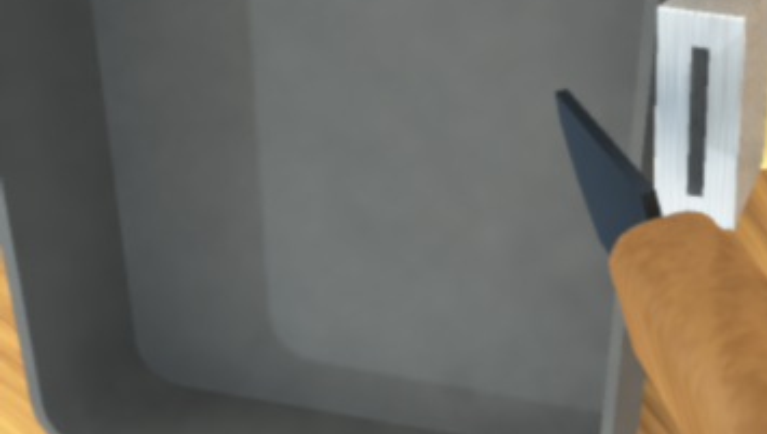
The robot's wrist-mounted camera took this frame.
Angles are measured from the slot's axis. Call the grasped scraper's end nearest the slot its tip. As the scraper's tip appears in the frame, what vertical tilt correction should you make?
Tip tilted down
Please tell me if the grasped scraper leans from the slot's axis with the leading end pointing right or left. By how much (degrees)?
Left, 30°
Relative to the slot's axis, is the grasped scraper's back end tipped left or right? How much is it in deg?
Right, 30°
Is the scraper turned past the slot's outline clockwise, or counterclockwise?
counterclockwise
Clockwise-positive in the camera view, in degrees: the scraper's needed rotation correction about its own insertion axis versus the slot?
15°
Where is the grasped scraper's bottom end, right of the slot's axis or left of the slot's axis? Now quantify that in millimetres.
Left, 18.8 mm
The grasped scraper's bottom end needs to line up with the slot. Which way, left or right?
Right
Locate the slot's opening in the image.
(697, 124)
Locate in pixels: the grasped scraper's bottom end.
(572, 152)
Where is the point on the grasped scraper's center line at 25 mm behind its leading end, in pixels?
(611, 204)
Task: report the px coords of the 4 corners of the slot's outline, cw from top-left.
(691, 46), (709, 48), (703, 197), (686, 195)
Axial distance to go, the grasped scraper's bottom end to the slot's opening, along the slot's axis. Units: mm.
12.6 mm
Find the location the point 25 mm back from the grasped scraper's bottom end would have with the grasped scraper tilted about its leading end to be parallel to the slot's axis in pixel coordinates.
(517, 205)
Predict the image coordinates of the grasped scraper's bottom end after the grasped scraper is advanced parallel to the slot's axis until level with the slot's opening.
(594, 130)
